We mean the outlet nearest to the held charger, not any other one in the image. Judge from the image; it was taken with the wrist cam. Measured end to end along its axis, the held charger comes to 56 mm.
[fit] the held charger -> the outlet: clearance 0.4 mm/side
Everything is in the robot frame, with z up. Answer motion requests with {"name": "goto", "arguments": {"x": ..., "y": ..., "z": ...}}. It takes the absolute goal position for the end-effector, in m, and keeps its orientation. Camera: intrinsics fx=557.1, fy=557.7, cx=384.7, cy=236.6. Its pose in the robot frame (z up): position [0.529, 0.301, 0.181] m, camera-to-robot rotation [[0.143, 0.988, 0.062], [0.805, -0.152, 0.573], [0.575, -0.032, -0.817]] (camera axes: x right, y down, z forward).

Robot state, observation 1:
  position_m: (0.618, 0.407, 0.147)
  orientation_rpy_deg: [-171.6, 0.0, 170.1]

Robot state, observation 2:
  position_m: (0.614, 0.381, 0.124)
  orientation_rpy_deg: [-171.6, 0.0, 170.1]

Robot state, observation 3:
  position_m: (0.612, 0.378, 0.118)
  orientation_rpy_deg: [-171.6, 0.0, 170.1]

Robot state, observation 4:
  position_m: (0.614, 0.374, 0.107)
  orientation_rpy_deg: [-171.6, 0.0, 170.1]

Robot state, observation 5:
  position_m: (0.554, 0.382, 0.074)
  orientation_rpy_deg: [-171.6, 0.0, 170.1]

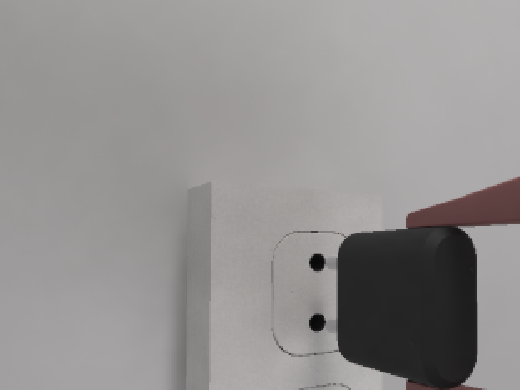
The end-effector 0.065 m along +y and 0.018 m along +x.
{"name": "goto", "arguments": {"x": 0.572, "y": 0.447, "z": 0.074}}
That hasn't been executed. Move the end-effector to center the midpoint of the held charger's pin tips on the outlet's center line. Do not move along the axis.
{"name": "goto", "arguments": {"x": 0.554, "y": 0.382, "z": 0.074}}
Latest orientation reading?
[-171.6, 0.0, 170.1]
